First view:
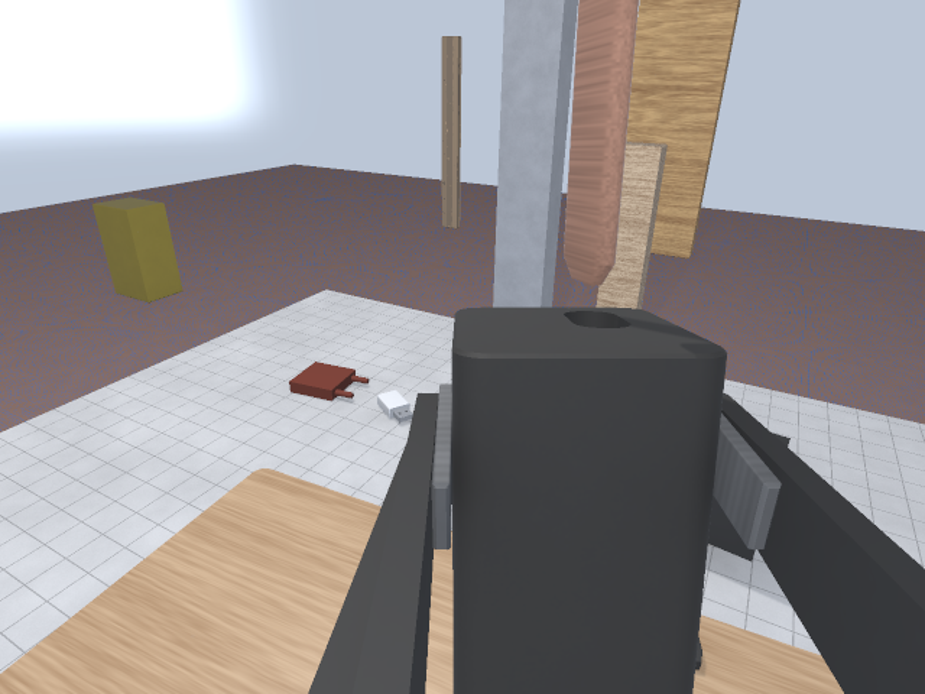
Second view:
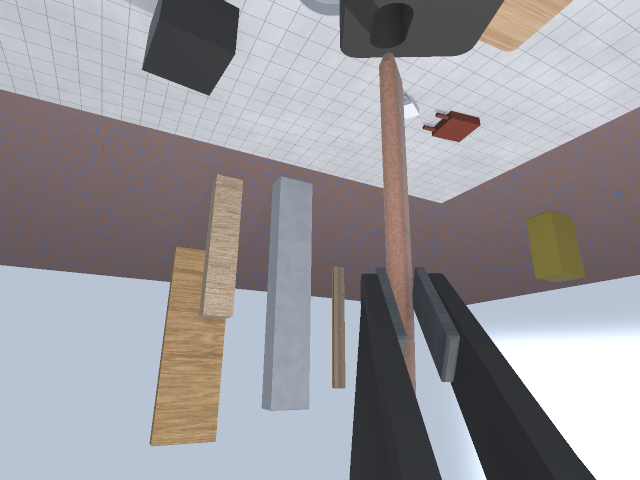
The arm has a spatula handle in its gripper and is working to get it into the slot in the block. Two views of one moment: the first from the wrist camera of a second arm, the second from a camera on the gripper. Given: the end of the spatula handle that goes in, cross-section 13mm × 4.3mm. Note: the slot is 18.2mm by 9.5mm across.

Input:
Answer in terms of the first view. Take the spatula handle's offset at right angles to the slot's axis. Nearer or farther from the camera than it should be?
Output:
farther

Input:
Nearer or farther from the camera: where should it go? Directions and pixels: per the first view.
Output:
nearer

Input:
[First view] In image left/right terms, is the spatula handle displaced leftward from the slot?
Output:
Yes

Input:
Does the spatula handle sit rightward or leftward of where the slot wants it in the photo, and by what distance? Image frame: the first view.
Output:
Leftward, 1.9 mm

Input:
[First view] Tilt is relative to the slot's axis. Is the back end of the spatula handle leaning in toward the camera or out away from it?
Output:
toward

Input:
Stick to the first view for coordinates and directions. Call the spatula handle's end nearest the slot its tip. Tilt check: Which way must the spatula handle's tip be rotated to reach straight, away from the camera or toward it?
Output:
The tip must be rotated 6.4° toward the camera.

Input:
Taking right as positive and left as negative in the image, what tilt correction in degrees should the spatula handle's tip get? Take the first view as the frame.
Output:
1.6°

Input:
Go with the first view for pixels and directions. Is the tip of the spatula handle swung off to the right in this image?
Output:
No.
